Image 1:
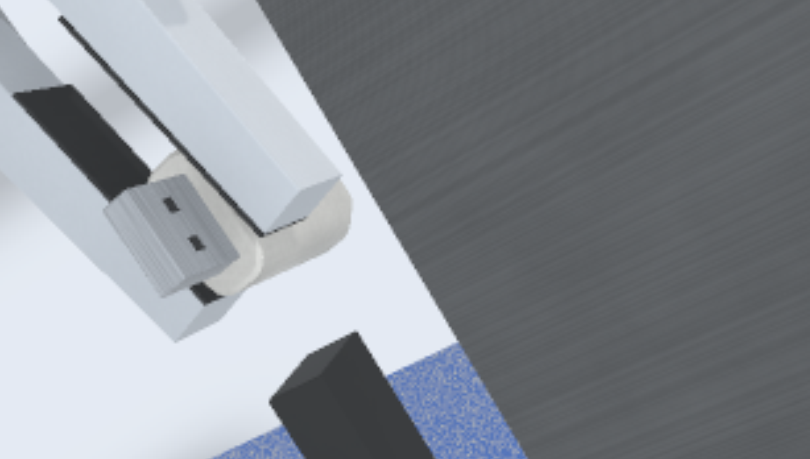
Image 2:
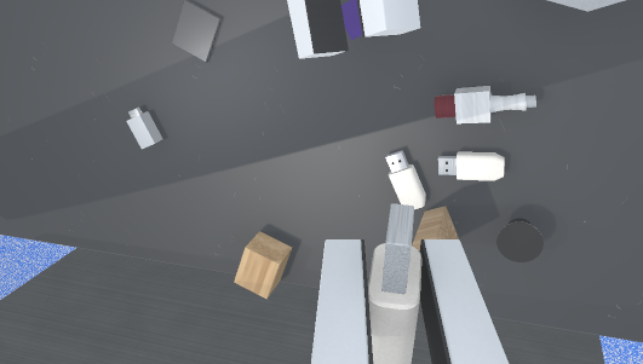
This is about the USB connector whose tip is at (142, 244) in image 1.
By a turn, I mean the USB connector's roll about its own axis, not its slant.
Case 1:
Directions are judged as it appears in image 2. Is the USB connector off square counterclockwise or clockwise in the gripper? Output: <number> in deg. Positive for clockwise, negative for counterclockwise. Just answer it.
+10
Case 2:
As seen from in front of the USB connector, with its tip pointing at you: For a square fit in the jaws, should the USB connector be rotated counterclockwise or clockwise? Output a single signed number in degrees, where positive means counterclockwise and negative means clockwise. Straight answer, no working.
+10
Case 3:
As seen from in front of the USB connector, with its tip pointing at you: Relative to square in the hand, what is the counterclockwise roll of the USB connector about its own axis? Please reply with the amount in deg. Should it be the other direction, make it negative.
-10
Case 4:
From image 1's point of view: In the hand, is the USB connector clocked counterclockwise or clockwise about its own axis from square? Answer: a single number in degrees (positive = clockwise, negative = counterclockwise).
+10
